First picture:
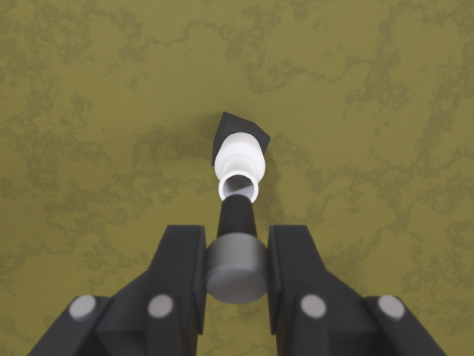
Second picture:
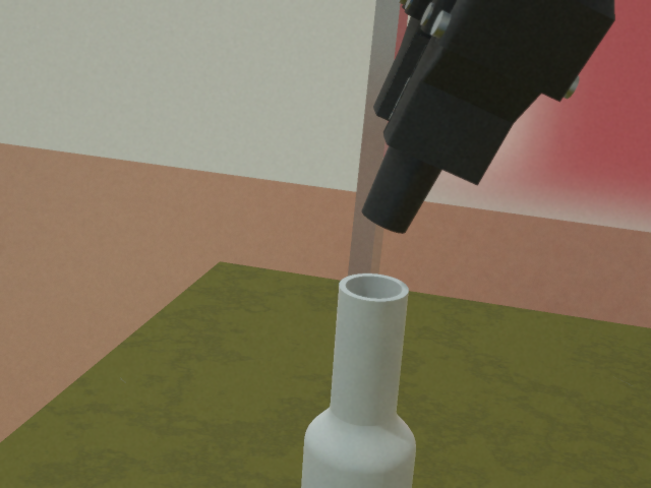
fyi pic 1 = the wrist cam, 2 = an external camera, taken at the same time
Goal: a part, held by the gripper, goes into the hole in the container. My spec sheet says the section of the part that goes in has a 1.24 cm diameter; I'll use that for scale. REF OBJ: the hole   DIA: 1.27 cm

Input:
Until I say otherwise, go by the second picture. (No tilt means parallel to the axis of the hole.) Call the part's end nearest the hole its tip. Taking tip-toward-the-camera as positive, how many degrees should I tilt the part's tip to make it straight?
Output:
-4 degrees
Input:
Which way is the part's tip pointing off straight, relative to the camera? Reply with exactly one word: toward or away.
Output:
toward
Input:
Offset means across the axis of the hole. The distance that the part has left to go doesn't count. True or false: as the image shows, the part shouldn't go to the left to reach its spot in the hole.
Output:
False
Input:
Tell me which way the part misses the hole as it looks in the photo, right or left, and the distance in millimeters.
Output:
Right, 0.9 millimeters
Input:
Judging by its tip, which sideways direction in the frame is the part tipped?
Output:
Left
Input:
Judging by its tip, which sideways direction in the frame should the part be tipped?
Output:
Right
